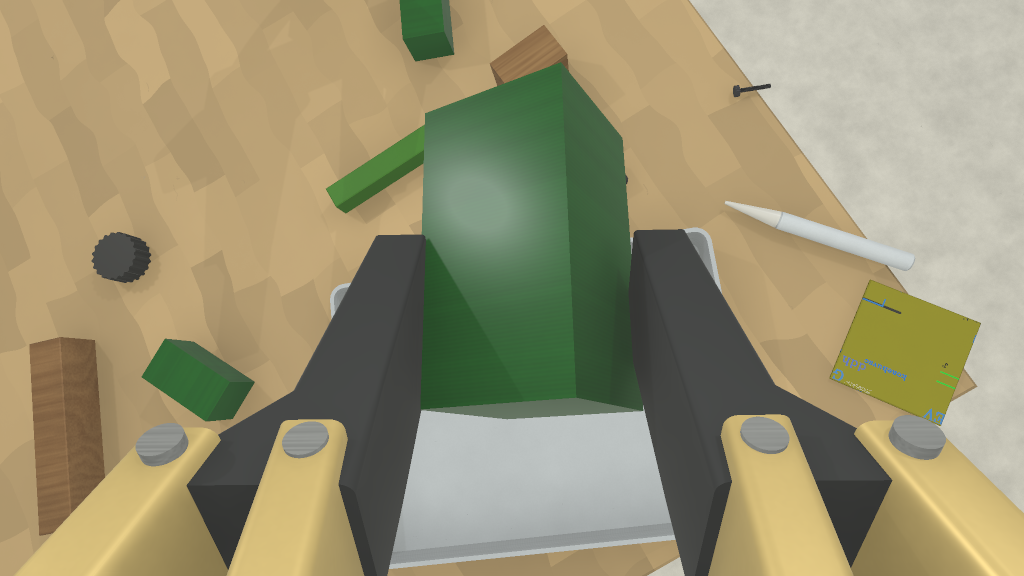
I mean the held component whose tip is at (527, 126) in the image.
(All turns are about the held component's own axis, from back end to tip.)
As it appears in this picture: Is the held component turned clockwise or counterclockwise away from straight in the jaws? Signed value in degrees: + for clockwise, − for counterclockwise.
-28.7

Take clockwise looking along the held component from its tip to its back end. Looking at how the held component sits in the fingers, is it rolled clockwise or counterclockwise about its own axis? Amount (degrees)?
clockwise, 28.7°

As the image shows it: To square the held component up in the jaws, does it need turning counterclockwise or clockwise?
clockwise

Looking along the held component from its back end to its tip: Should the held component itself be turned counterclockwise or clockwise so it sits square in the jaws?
clockwise

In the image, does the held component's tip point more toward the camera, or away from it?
away
